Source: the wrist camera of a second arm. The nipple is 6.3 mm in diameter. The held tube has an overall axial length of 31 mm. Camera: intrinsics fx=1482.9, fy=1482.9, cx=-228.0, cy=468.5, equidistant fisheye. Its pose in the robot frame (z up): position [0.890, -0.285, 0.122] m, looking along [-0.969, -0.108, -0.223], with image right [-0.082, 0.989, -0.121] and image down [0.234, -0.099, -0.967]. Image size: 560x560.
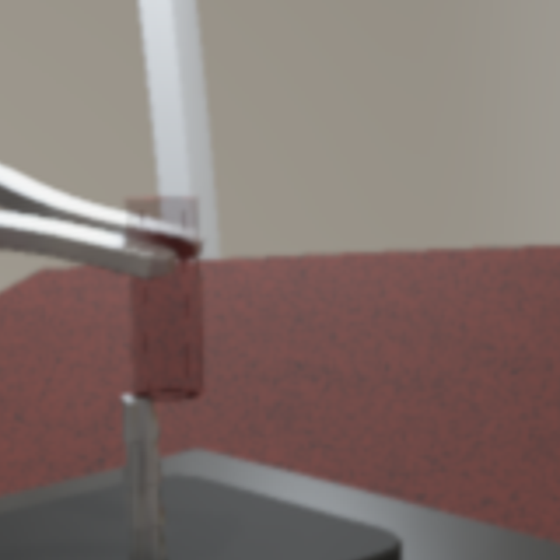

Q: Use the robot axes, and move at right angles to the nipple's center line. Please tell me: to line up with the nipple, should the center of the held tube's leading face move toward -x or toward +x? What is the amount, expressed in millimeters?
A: Can't tell exactly from this view: somewhere between 10 mm -x and 1 mm +x. A closer look or another angle would help.

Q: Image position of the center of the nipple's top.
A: [138, 397]

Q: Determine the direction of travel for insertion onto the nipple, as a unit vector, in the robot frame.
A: [0.00, 0.00, -1.00]

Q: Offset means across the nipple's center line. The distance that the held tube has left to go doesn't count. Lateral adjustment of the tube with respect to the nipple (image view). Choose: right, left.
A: Left

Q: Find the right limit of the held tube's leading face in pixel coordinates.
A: [203, 393]

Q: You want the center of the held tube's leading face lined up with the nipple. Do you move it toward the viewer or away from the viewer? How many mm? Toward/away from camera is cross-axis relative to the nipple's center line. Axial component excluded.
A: Unclear from this view: probably between 2 mm toward and 10 mm away. I'd look again from closer, or from another side.

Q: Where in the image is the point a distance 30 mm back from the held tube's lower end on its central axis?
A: [161, 204]

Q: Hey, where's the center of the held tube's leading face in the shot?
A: [168, 394]

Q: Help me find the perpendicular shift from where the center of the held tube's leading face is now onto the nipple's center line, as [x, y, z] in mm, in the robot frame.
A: [-2.4, -4.6, 0.0]

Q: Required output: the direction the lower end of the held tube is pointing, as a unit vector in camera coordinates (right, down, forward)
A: [0.08, 0.98, 0.21]
